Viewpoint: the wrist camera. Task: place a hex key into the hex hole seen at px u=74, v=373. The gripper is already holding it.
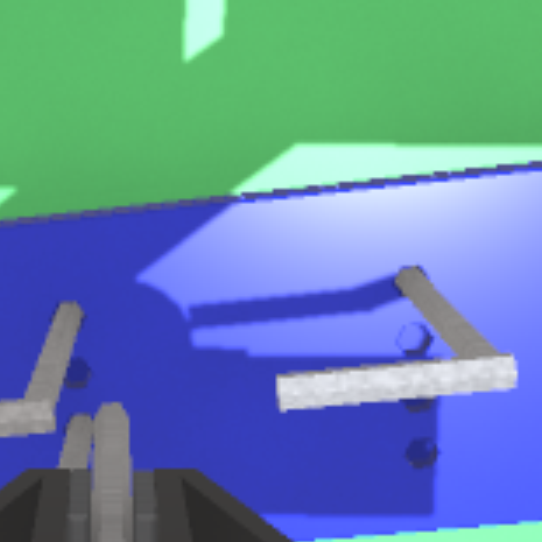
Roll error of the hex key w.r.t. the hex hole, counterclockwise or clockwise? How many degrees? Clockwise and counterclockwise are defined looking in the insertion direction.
Unclear from this view: somewhere between 20 deg clockwise and 11 deg counterclockwise. I'd look again from closer, or from another side.

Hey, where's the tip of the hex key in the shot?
[111, 416]

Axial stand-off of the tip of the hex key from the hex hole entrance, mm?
Can't tell exactly when looking along the axis: about 18 to 41 mm. A look from the side would help.

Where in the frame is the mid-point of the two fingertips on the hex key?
[111, 518]

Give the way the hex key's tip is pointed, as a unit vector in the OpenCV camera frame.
[0.05, -0.24, 0.97]

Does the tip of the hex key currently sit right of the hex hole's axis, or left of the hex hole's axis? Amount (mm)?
right, 6.3 mm

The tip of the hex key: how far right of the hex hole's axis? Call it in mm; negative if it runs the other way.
6.3

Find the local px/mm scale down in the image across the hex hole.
7.1

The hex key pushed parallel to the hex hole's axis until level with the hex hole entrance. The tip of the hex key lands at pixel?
[121, 350]

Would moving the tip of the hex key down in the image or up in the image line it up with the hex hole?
down

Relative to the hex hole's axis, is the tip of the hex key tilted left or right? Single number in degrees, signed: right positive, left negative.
-2

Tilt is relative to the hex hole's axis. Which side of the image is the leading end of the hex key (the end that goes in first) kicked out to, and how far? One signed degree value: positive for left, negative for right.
2°

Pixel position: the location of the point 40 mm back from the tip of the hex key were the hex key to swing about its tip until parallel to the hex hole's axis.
[96, 523]
